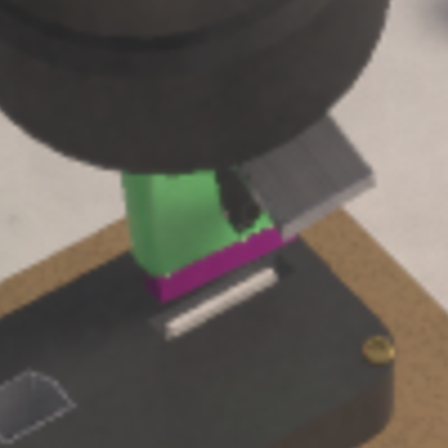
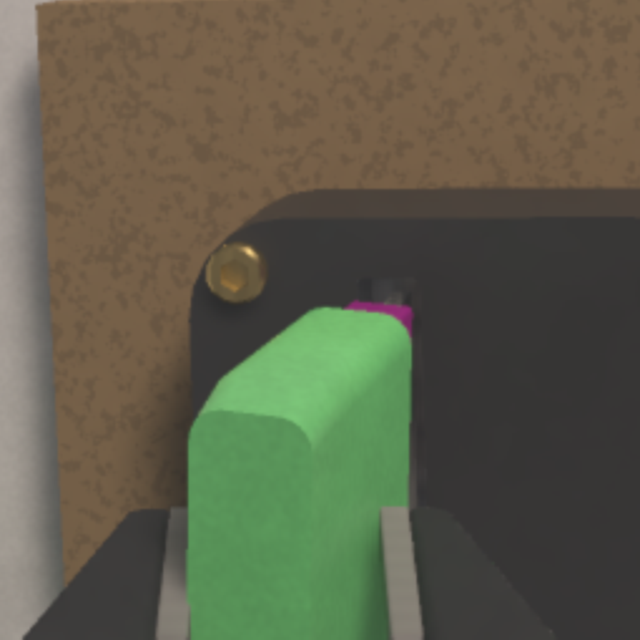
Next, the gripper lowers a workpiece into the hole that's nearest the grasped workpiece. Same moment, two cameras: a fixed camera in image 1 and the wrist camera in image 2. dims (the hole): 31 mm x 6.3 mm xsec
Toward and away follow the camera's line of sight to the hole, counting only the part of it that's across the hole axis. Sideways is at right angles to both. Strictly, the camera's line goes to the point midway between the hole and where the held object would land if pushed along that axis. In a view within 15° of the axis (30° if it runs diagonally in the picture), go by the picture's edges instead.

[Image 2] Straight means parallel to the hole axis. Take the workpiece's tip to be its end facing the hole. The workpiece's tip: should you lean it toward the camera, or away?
away

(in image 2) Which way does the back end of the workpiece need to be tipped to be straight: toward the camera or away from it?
The back end needs to be tipped toward the camera.

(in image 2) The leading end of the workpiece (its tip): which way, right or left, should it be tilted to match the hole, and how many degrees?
Left, 6°

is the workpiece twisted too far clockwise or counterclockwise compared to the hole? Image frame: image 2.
clockwise

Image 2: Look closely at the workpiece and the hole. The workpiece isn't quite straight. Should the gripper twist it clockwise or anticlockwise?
anticlockwise

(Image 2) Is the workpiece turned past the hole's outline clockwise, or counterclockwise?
clockwise
